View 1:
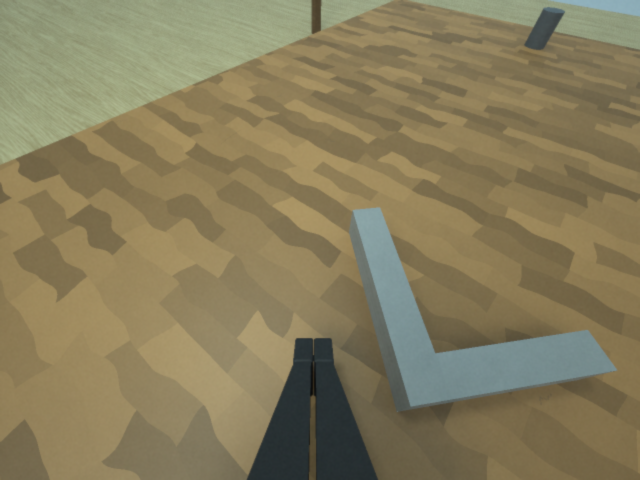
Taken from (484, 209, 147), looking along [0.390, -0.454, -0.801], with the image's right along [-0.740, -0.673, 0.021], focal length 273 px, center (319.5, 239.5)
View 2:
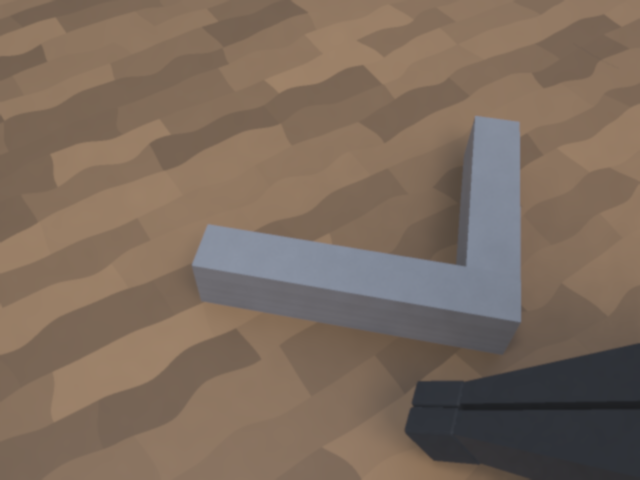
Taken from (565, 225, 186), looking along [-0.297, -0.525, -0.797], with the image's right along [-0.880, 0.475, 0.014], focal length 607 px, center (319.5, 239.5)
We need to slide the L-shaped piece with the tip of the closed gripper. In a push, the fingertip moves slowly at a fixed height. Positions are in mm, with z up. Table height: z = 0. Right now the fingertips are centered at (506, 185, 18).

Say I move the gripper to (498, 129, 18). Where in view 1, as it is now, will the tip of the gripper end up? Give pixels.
(396, 284)

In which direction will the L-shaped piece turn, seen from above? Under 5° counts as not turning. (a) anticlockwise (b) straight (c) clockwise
c
